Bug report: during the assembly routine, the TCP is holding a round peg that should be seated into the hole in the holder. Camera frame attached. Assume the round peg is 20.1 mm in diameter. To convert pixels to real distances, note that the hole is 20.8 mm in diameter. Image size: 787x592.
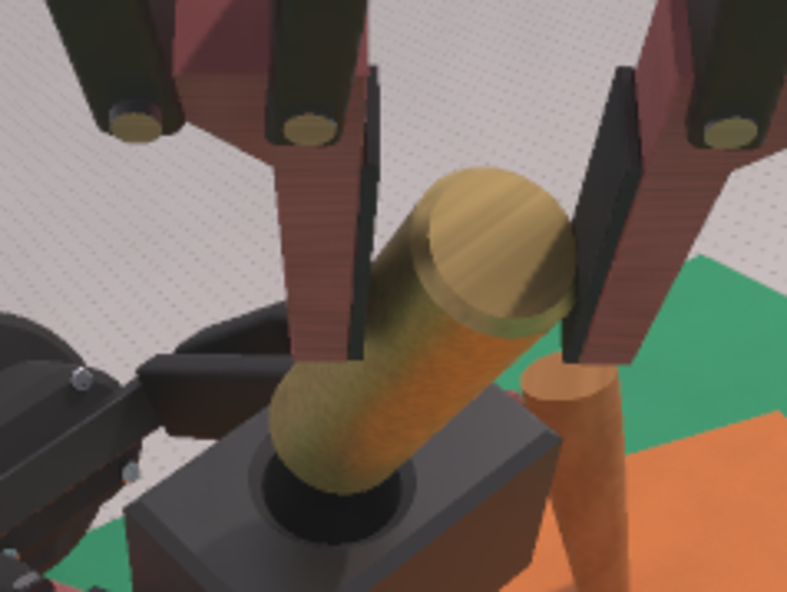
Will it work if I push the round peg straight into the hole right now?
No. Swing the round peg's rear end 16° left and 16° away from the camera, pivoting on its tip. Then push it straight in.

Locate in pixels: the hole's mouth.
[332, 478]

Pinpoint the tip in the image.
[334, 428]

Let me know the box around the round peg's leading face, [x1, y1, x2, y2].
[277, 372, 391, 486]

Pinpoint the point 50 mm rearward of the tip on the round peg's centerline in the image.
[465, 286]

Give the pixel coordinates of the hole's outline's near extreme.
[328, 537]

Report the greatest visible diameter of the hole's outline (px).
141 px

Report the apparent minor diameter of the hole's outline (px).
115 px

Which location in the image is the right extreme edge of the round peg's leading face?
[391, 438]

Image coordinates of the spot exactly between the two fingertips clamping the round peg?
[460, 317]

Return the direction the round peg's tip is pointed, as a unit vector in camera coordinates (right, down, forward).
[-0.26, 0.28, 0.92]

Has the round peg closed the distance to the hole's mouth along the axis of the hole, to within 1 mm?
No

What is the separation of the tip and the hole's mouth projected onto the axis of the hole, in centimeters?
1.2 cm

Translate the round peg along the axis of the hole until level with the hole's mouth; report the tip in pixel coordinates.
[331, 479]

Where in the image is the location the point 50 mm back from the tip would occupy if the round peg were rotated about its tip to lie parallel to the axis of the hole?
[351, 169]

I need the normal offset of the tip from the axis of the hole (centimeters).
0.0 cm
